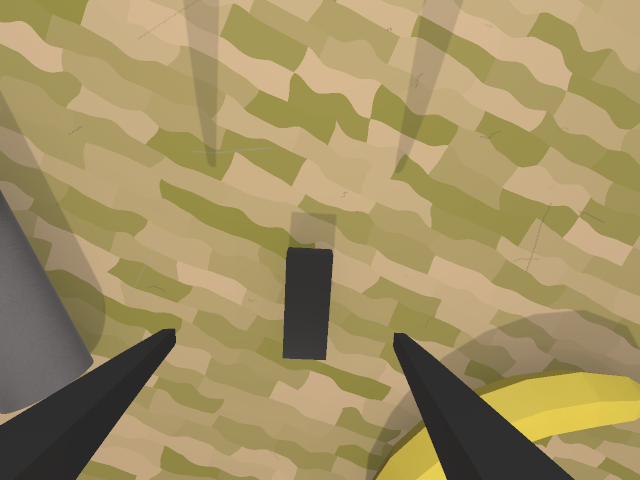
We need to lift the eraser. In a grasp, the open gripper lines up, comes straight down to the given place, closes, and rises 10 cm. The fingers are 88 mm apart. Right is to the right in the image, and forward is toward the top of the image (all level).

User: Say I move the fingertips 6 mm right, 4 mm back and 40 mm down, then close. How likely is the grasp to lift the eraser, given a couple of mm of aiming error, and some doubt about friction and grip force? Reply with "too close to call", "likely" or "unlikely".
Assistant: likely

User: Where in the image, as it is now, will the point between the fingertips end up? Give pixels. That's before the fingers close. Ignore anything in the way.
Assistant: (304, 305)

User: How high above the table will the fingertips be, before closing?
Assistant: 6 mm

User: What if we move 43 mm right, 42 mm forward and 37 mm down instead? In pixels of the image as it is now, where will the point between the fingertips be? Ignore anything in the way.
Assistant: (376, 220)

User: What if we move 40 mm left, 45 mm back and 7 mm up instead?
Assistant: (189, 446)
